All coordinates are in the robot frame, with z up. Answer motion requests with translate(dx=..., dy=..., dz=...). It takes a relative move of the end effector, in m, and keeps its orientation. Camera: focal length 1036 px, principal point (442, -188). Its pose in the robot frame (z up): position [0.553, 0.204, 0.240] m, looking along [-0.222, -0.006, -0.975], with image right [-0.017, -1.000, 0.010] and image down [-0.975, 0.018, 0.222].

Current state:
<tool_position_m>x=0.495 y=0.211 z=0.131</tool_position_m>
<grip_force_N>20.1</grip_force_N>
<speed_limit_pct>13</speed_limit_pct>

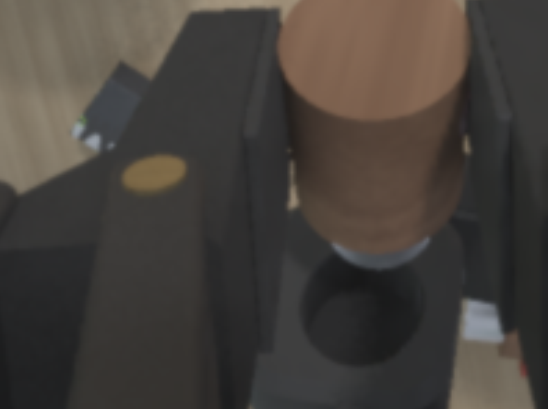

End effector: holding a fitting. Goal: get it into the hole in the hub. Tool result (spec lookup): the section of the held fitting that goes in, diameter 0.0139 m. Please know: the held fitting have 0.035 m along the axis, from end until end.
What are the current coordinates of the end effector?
x=0.495 y=0.211 z=0.131
